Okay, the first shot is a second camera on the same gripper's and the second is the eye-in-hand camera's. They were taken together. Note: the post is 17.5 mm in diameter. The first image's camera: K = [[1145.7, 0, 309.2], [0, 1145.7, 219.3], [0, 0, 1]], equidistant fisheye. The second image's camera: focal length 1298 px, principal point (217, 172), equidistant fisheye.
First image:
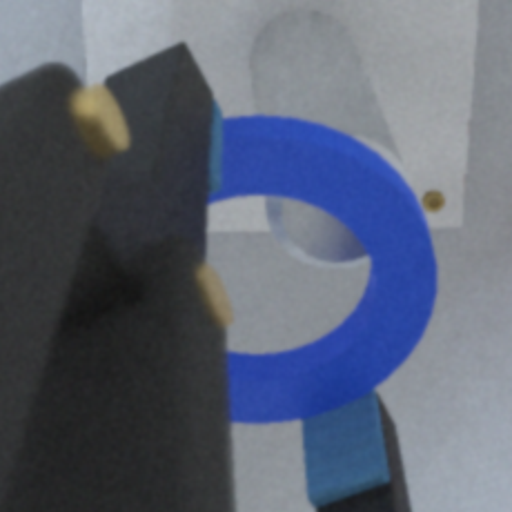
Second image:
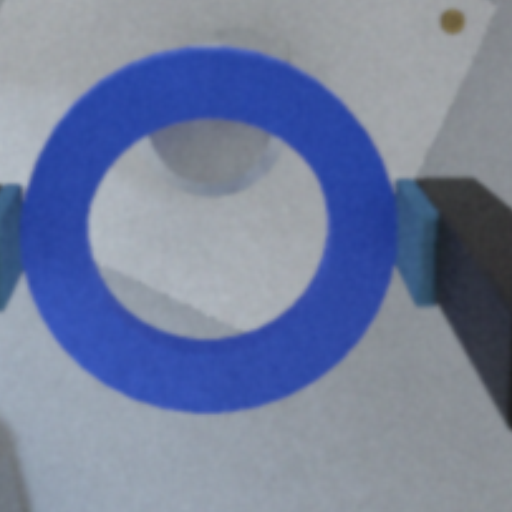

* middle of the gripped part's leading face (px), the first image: (258, 267)
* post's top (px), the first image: (341, 210)
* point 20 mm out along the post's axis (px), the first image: (362, 295)
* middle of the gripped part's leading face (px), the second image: (208, 227)
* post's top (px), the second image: (209, 122)
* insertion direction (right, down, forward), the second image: [0.07, -0.14, 0.99]
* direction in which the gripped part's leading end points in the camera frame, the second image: [-0.04, -0.22, 0.97]
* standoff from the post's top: 4.7 mm
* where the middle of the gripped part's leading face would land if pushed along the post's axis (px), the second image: (211, 219)
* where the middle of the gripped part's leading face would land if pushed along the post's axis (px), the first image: (256, 248)
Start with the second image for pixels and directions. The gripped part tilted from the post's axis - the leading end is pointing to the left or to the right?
left
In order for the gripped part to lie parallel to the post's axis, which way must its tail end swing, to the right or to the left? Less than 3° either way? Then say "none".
left
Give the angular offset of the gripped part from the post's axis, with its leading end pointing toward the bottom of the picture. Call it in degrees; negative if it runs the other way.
-5
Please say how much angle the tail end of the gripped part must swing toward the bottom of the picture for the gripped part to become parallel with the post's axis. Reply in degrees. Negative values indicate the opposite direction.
-5
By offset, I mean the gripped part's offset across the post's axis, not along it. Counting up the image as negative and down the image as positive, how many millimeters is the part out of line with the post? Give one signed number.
+11.0 mm
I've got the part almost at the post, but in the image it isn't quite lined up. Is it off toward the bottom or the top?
bottom
